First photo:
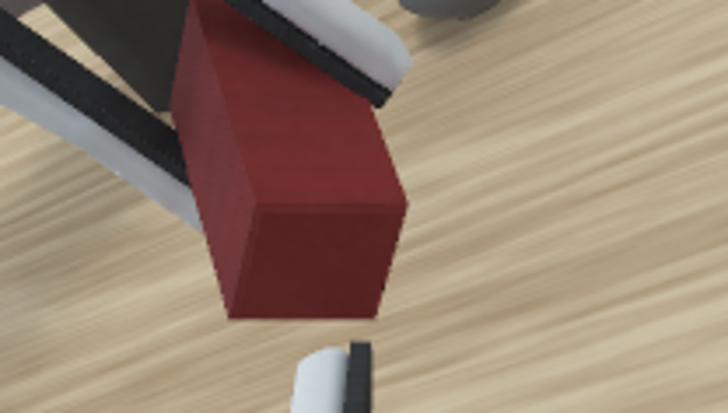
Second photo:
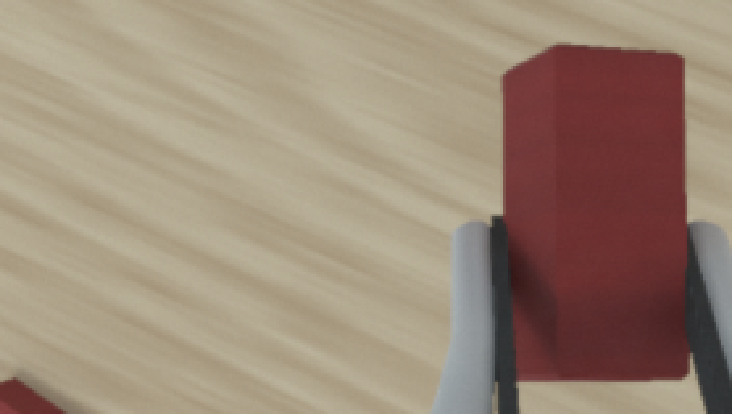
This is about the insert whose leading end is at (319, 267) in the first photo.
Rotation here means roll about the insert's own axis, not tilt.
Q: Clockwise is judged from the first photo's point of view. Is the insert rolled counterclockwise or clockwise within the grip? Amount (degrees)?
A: Counterclockwise, 19°
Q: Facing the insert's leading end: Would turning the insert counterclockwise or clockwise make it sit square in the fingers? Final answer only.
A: Clockwise
